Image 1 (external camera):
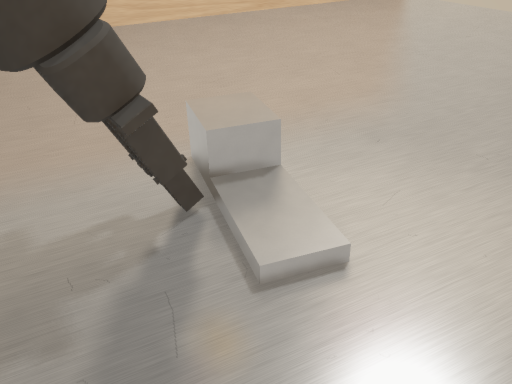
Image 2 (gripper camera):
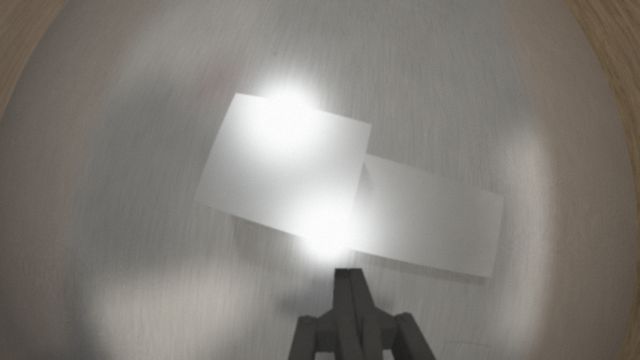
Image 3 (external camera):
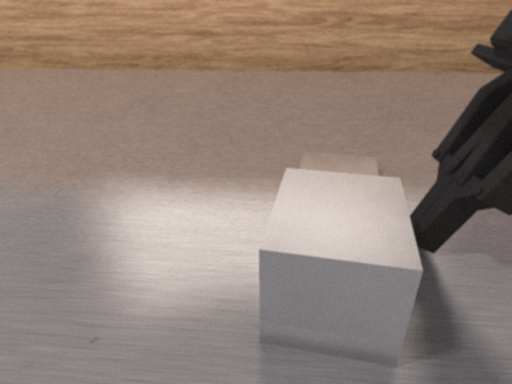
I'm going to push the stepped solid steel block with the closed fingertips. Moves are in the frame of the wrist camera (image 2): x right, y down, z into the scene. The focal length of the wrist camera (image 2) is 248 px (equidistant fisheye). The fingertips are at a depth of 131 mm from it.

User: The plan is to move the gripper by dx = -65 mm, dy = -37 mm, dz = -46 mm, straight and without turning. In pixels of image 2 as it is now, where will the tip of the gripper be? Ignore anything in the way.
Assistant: (188, 227)

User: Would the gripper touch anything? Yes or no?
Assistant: No
